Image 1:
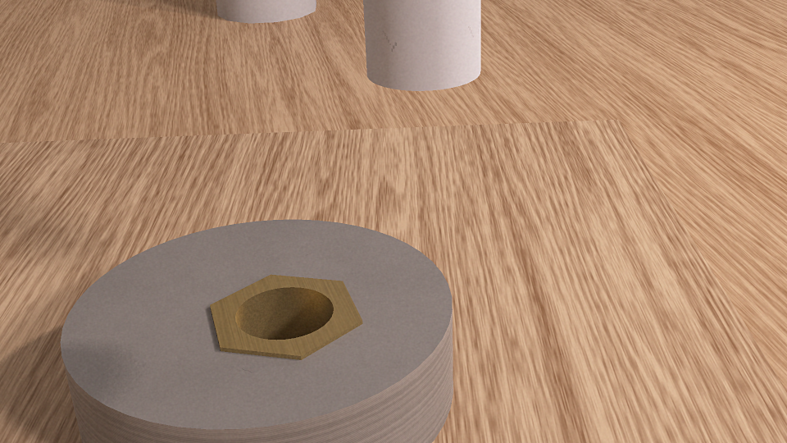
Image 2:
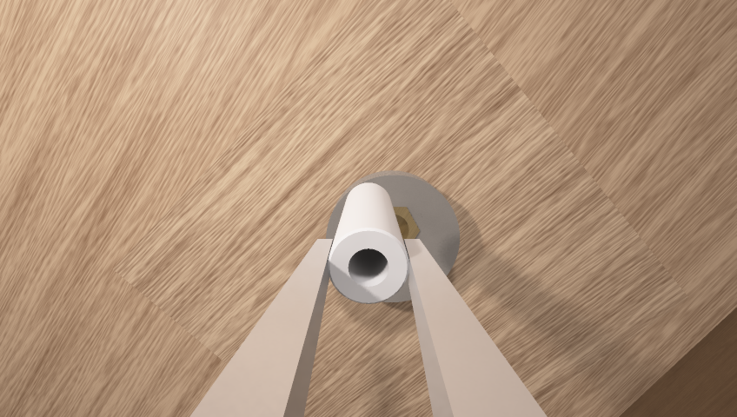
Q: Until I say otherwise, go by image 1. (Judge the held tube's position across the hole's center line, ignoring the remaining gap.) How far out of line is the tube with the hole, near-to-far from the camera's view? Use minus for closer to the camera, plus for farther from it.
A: -14.5 mm
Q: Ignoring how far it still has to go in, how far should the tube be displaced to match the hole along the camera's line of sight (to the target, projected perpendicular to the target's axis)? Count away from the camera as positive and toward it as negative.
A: +14.5 mm
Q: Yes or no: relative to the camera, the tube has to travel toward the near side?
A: No
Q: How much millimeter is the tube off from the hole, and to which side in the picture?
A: 39.7 mm to the right
